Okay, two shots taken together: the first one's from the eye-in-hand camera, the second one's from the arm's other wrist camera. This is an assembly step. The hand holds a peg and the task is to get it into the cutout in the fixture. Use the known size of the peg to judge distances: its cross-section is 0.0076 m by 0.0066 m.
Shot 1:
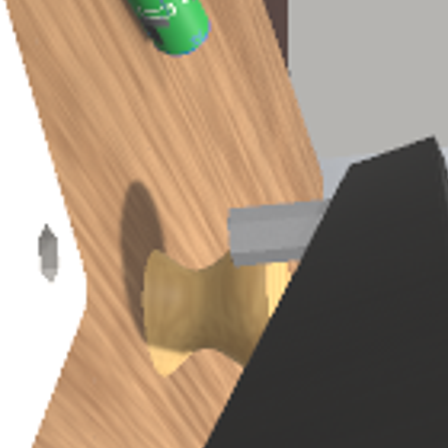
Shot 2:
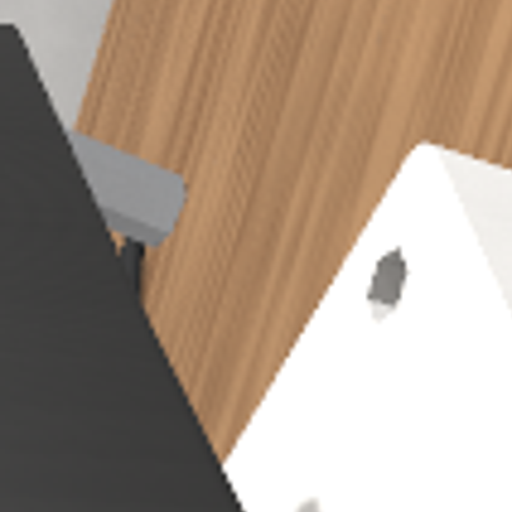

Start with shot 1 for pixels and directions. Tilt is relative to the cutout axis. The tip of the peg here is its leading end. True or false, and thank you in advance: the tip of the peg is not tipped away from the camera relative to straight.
True
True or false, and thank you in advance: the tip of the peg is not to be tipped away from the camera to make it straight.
False
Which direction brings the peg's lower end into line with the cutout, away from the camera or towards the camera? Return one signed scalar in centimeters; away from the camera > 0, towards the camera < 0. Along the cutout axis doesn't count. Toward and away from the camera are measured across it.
-0.1
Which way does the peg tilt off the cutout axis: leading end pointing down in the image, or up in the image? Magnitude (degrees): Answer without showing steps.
0°
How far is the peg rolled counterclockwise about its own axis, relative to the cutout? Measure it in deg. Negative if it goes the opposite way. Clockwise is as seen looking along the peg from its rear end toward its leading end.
0
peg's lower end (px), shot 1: (231, 237)
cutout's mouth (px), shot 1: (48, 254)
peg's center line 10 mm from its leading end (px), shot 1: (307, 230)
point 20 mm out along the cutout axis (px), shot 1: (198, 240)
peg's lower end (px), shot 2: (170, 213)
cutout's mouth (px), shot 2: (386, 285)
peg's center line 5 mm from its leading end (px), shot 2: (125, 194)
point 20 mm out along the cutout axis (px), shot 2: (207, 230)
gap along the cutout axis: 2.4 cm
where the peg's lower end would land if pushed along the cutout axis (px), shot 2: (387, 279)
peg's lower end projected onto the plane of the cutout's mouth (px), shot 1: (50, 255)
